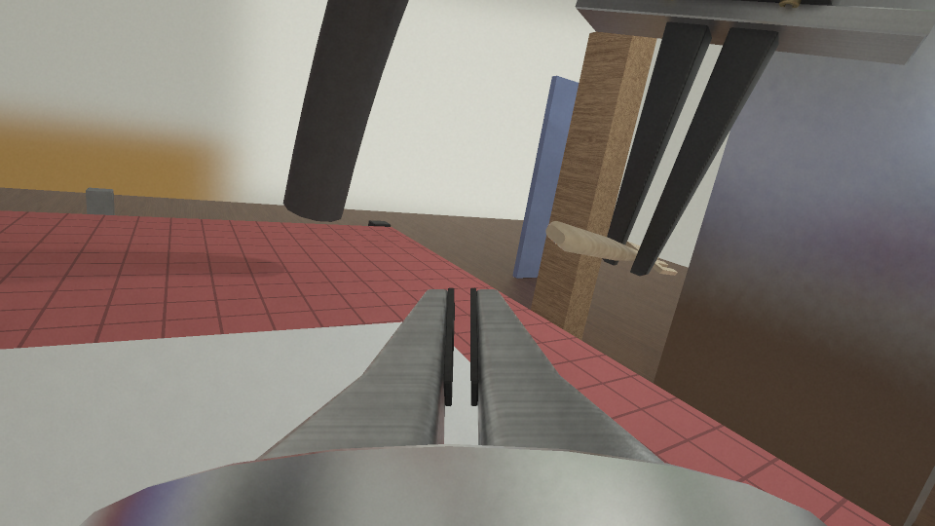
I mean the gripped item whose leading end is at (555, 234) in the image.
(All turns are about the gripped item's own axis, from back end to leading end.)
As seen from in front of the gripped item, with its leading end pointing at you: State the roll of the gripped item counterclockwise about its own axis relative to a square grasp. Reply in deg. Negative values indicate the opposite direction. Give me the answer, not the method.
-18
